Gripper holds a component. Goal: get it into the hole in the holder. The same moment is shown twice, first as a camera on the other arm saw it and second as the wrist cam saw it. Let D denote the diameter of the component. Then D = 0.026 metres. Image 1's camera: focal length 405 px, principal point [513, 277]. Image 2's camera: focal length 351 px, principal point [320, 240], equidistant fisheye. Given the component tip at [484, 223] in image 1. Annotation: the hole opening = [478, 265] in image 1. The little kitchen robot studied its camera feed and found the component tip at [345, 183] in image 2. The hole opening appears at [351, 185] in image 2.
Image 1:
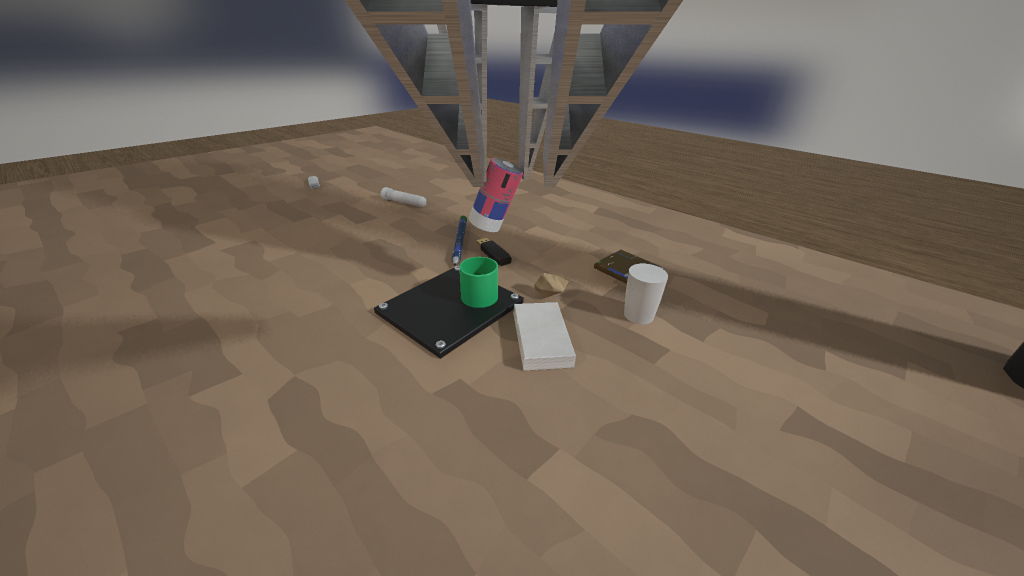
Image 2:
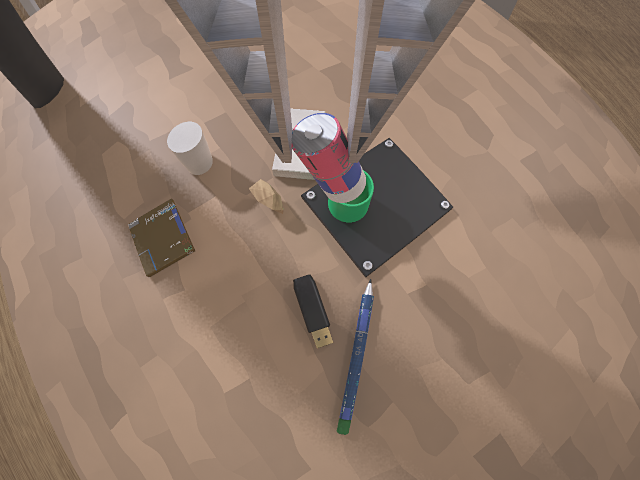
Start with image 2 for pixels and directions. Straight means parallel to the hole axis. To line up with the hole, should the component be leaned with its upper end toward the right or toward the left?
Its upper end should be leaned toward the right.
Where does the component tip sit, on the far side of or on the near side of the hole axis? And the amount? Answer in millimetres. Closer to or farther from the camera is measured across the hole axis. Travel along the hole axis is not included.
Near side, 14.8 mm
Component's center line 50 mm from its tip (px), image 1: [507, 165]
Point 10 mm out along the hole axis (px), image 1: [478, 254]
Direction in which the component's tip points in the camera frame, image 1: [-0.38, 0.79, 0.48]
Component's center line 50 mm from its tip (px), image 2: [313, 132]
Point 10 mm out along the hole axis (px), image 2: [352, 179]
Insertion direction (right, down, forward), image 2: [0.00, 0.31, 0.95]
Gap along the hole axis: 30.0 mm
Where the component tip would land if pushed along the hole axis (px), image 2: [342, 204]
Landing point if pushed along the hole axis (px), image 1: [484, 256]
